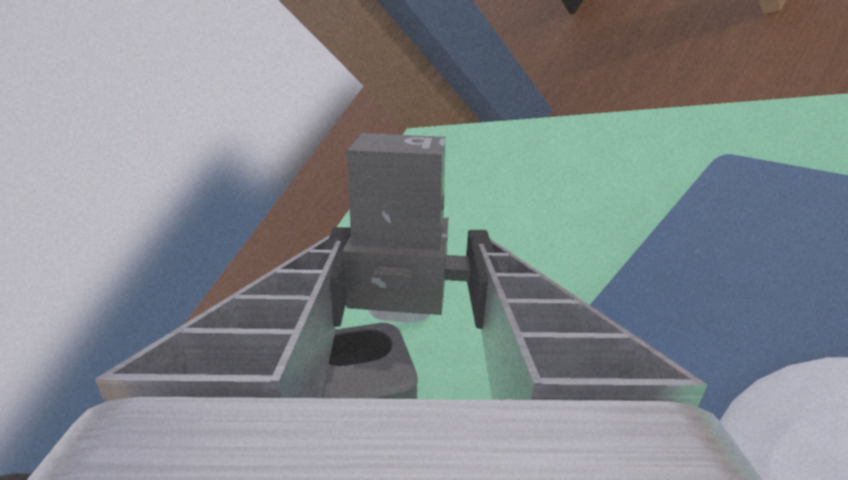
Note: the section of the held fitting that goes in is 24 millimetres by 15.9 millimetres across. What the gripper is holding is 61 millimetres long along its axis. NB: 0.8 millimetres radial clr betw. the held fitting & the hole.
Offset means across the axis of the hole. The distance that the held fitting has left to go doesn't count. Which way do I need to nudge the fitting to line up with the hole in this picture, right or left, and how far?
Left, 16 mm
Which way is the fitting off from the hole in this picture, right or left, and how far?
Right, 16 mm
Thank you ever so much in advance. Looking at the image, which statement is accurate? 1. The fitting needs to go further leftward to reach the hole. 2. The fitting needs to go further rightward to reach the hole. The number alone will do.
1
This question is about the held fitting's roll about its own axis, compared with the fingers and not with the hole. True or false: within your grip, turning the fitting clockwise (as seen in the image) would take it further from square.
True
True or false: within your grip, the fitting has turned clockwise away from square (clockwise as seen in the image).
True
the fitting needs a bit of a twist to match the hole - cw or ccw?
ccw
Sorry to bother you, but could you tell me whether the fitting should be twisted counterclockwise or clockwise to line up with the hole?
Counterclockwise
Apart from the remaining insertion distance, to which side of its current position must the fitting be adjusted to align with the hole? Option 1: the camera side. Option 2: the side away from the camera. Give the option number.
1
